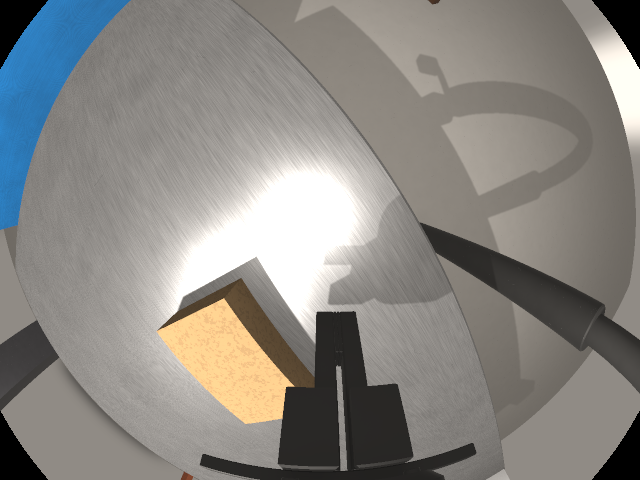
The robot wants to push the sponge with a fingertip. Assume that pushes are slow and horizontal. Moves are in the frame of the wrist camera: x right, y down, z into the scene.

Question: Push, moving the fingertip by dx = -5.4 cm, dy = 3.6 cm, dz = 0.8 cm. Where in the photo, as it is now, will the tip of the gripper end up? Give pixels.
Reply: [254, 361]

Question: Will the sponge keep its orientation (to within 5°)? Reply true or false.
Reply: true
